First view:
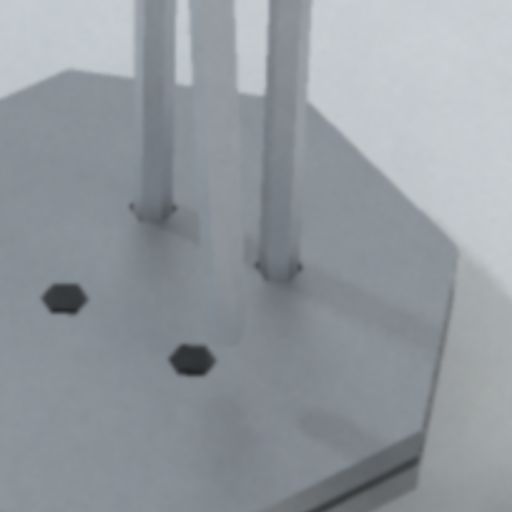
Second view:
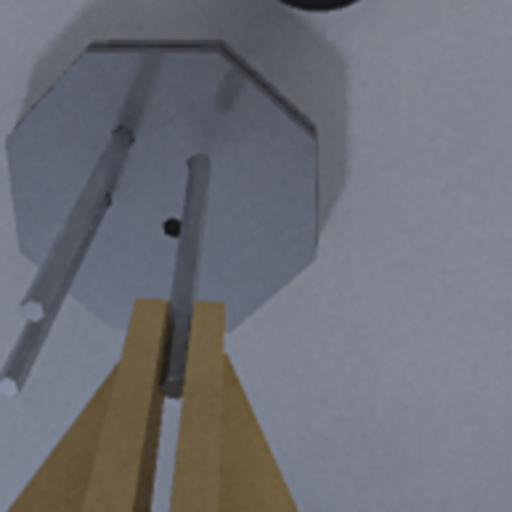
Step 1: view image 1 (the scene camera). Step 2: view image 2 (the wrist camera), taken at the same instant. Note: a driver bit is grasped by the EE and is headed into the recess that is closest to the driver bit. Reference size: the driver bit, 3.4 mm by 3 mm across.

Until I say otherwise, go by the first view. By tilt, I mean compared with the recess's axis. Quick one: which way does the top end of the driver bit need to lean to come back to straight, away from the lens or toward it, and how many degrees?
Away from the lens, 4.1°
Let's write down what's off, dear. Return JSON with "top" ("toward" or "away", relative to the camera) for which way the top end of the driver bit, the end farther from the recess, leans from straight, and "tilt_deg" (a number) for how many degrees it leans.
{"top": "toward", "tilt_deg": 4.1}
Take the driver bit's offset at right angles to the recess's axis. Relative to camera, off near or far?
Near
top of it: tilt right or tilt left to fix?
right
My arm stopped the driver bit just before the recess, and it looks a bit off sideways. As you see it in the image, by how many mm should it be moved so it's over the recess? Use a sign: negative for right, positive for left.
+3 mm
